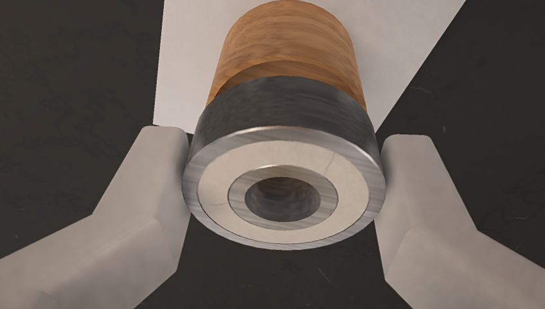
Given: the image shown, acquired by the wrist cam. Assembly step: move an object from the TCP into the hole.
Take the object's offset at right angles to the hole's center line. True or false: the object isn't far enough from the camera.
True

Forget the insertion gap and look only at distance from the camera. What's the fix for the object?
Move it away from the camera.

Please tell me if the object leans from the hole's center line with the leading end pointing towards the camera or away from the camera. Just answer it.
towards

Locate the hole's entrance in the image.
[285, 127]

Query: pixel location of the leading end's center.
[284, 149]

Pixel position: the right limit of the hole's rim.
[361, 129]

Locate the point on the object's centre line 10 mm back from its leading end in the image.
[283, 185]

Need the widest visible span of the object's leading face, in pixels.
180 px

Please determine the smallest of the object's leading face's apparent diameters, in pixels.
125 px

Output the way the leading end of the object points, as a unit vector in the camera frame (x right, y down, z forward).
[0.04, -0.72, 0.69]

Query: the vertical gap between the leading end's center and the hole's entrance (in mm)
15.5 mm

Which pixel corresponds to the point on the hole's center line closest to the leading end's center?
[283, 170]

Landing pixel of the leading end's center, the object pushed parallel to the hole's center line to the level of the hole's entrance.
[285, 106]
